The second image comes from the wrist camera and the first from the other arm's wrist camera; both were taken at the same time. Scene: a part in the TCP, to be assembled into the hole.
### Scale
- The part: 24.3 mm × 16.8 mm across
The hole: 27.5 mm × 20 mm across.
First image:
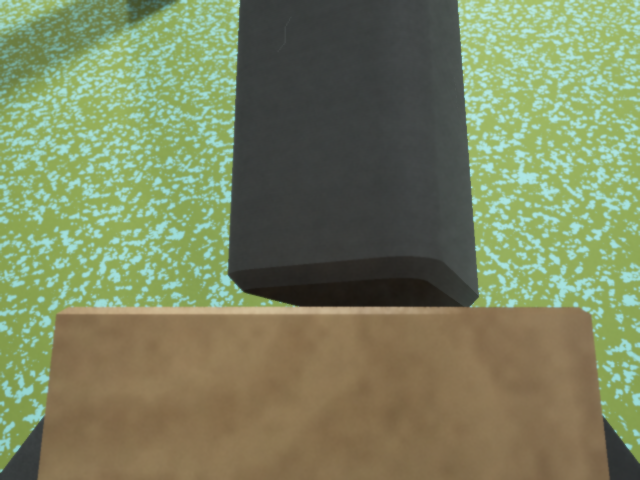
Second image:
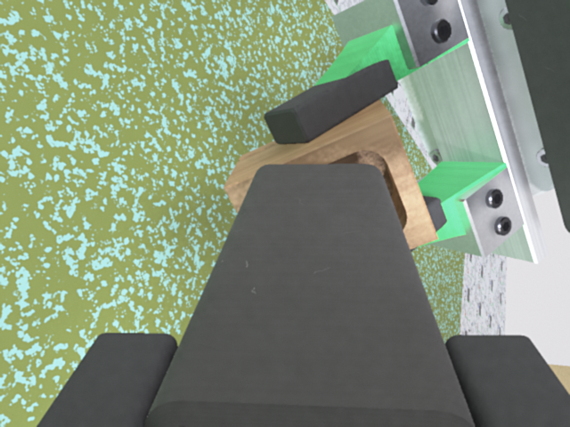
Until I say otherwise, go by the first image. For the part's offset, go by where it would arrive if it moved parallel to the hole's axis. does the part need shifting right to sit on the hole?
no

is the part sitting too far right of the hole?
yes

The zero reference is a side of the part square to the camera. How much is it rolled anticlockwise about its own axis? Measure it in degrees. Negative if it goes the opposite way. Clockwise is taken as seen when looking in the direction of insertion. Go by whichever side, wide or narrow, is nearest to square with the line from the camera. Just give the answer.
-19

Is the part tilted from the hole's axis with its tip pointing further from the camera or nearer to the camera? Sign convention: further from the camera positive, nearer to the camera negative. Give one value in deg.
-1

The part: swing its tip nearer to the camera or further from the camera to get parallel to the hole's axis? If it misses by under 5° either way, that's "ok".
ok

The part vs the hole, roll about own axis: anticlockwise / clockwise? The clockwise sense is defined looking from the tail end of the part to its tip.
clockwise

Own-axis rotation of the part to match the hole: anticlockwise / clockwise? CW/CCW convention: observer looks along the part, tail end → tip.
anticlockwise

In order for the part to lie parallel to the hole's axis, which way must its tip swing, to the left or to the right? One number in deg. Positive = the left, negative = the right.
0

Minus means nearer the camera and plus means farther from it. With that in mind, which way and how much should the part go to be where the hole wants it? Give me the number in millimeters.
-1.5 mm

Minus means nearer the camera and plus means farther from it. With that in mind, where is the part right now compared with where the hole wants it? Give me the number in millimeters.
+1.5 mm
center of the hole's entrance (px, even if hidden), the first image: (323, 327)
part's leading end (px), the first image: (369, 302)
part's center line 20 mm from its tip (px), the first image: (364, 98)
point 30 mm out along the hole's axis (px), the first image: (323, 18)
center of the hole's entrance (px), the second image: (331, 214)
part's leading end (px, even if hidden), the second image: (317, 203)
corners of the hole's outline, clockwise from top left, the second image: (248, 197), (378, 141), (414, 230), (291, 277)
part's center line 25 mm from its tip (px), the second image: (315, 268)
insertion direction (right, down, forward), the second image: [0.05, -0.40, 0.92]
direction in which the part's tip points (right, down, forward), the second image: [0.07, -0.40, 0.91]
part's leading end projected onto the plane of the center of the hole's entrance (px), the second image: (317, 199)
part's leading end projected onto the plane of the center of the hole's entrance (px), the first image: (369, 328)

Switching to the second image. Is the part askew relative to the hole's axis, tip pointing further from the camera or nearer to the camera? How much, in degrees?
0°
